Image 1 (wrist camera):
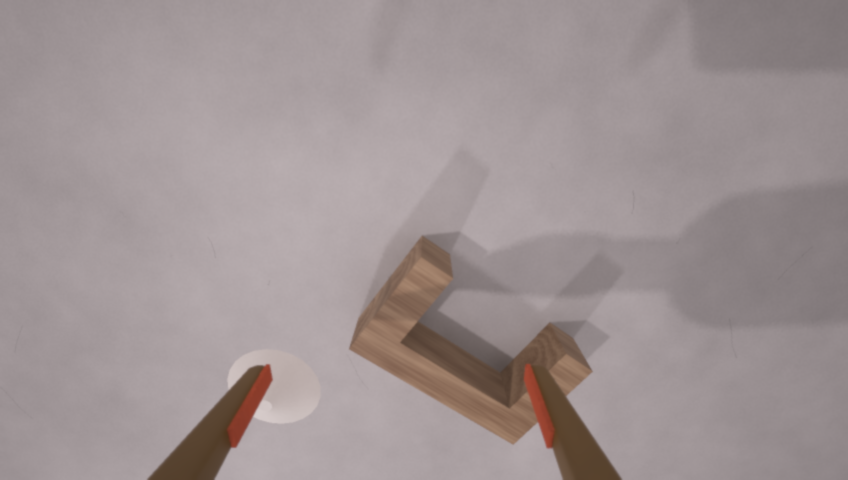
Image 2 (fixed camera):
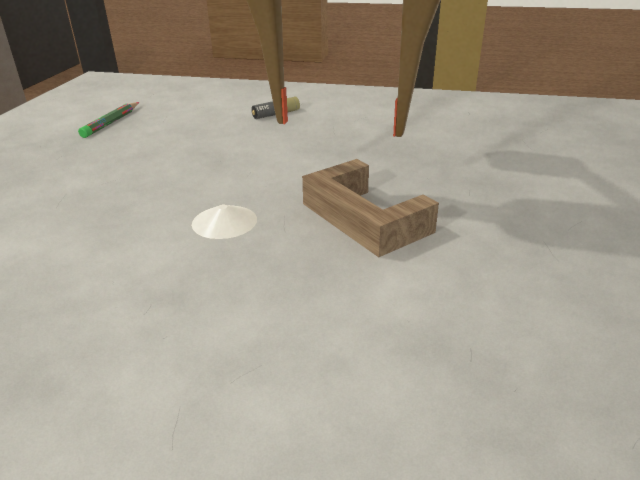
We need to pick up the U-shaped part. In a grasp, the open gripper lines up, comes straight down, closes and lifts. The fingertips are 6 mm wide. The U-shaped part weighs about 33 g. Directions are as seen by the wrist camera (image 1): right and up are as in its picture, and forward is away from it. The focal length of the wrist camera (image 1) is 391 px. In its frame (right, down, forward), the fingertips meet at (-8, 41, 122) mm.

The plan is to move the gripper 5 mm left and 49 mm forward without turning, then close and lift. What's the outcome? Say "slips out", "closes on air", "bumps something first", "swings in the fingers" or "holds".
holds

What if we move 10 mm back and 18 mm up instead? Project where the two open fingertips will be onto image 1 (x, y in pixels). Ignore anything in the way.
(258, 321) and (533, 320)

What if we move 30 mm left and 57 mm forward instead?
(253, 330) and (426, 329)

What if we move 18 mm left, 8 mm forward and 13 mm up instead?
(229, 324) and (465, 324)

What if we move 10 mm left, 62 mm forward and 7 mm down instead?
(301, 342) and (469, 342)
